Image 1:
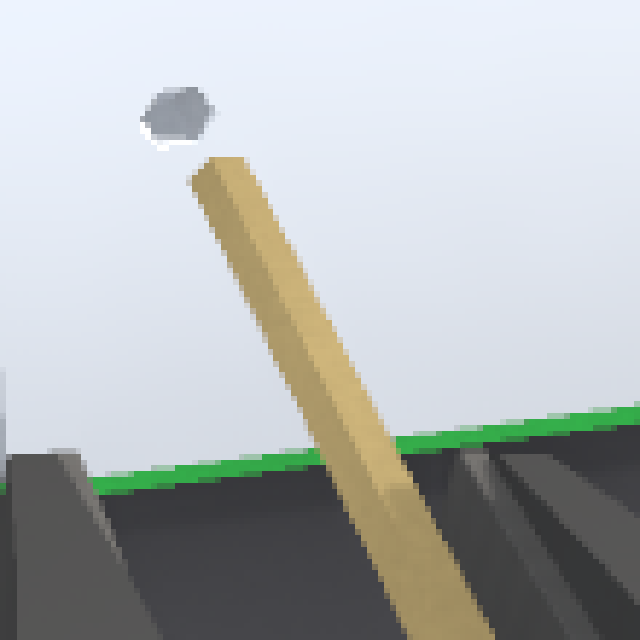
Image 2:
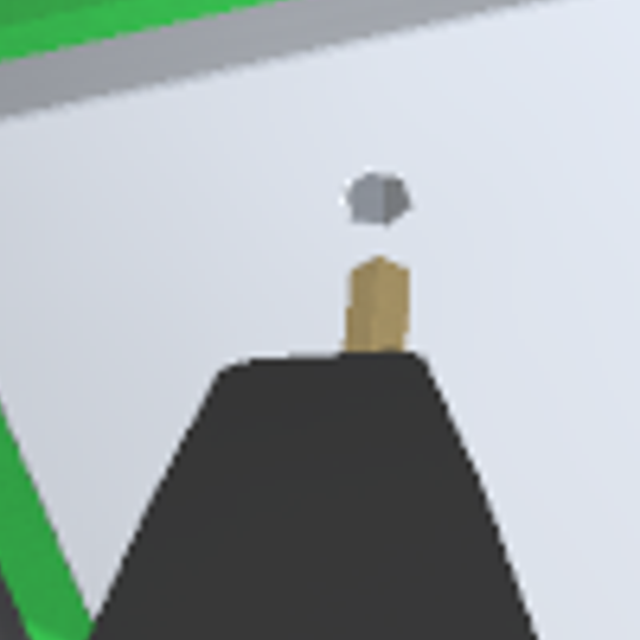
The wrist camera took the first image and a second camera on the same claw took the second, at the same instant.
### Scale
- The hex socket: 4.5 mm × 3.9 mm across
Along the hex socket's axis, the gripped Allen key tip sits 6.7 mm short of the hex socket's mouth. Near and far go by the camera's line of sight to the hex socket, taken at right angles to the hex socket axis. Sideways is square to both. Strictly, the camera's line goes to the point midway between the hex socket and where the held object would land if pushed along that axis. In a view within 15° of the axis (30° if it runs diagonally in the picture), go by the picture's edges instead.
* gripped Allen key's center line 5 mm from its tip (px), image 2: [376, 336]
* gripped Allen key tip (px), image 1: [220, 177]
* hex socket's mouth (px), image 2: [376, 200]
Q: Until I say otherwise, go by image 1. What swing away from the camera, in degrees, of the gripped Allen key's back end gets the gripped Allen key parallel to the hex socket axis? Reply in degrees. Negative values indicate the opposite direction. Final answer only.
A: -4
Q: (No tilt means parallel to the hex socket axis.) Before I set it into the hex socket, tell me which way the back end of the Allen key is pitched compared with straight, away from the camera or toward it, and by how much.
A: Away from the camera by 4°
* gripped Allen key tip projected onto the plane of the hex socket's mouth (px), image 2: [379, 206]
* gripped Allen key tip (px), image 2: [380, 278]
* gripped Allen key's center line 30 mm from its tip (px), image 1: [410, 556]
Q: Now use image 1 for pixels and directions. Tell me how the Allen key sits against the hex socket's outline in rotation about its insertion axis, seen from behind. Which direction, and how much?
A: Clockwise, 10 degrees
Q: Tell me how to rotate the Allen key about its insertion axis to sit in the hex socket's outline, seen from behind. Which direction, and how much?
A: Counterclockwise, 10 degrees
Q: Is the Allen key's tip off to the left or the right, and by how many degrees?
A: The right, 2°
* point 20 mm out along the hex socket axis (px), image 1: [287, 317]
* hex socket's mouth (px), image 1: [177, 117]
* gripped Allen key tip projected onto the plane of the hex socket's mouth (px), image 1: [186, 115]
